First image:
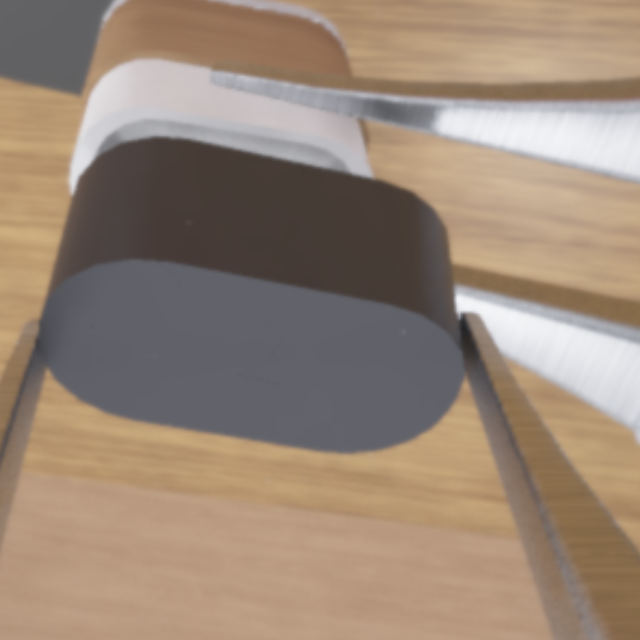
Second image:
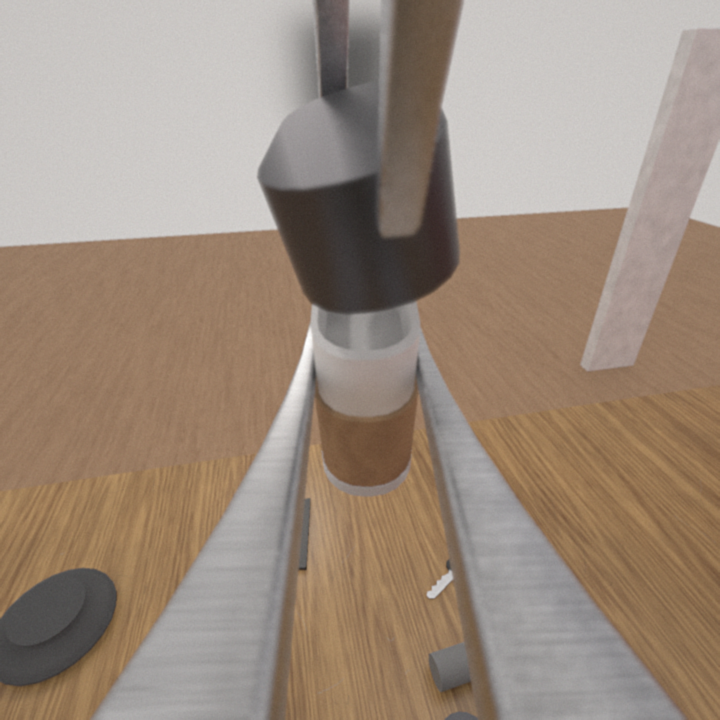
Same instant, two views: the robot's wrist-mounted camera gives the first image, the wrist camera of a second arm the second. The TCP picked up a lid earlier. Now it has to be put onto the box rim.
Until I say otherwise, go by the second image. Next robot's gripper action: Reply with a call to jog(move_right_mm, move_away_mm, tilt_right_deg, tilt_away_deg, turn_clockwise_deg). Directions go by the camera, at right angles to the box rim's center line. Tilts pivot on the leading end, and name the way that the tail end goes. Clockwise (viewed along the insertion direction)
jog(-3.6, 4.8, 13, -2, -2)
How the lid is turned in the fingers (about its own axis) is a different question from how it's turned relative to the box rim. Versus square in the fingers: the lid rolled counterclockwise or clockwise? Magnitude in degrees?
Clockwise, 13°
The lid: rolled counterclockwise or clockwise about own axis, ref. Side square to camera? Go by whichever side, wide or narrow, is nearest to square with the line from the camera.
Clockwise
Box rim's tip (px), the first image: (225, 197)
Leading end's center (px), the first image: (261, 244)
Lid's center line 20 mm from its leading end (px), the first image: (254, 342)
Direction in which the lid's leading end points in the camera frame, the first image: [0.04, -0.77, 0.63]
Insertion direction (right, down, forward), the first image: [-0.04, -0.63, 0.78]
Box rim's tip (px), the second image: (363, 291)
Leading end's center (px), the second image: (378, 235)
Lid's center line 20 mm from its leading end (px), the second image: (357, 146)
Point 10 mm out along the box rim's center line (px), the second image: (363, 259)
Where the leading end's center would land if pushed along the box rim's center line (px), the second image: (377, 302)
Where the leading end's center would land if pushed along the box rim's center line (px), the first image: (257, 184)
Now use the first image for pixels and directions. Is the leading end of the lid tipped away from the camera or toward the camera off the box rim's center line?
Toward
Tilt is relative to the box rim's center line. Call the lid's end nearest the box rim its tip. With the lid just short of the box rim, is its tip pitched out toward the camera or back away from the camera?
Out toward the camera
